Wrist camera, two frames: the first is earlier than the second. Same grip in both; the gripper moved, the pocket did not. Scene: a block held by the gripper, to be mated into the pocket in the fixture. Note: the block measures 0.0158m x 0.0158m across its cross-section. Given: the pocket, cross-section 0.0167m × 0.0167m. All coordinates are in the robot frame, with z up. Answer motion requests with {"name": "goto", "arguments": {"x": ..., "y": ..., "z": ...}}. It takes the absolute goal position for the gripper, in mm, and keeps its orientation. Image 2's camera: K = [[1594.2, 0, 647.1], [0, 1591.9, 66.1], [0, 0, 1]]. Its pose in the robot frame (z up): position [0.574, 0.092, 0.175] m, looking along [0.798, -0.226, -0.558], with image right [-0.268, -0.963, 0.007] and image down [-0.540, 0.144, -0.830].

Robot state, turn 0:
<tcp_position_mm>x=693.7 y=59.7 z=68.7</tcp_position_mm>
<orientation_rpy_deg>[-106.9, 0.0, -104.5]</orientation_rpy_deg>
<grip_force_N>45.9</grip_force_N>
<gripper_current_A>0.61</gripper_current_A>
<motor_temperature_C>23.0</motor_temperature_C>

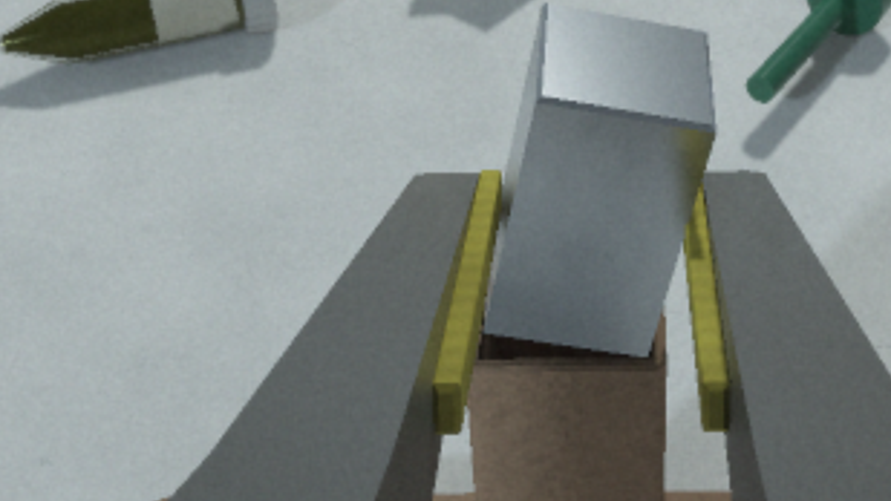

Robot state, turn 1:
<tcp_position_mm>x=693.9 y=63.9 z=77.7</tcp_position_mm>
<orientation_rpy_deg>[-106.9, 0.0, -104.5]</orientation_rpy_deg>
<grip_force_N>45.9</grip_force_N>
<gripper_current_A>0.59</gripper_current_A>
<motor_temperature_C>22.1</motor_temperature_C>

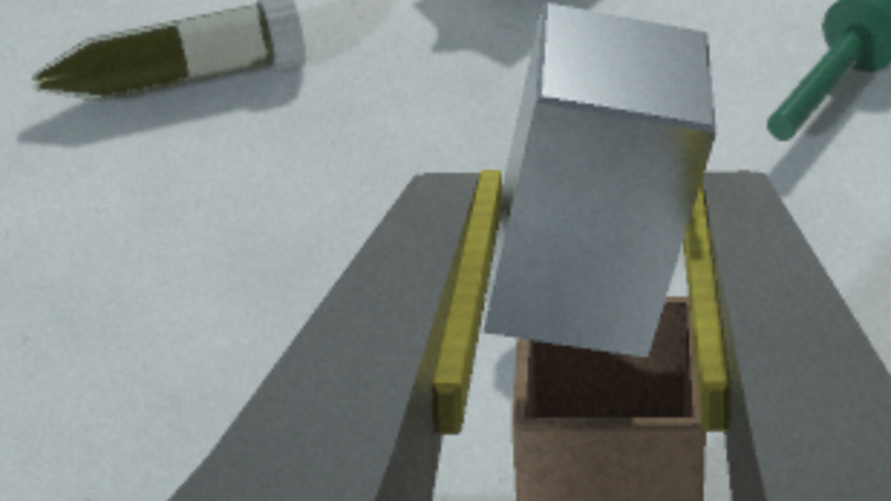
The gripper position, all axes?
x=693.9 y=63.9 z=77.7
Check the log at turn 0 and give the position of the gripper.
x=693.7 y=59.7 z=68.7
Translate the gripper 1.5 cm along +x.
{"name": "goto", "arguments": {"x": 708.9, "y": 63.9, "z": 77.7}}
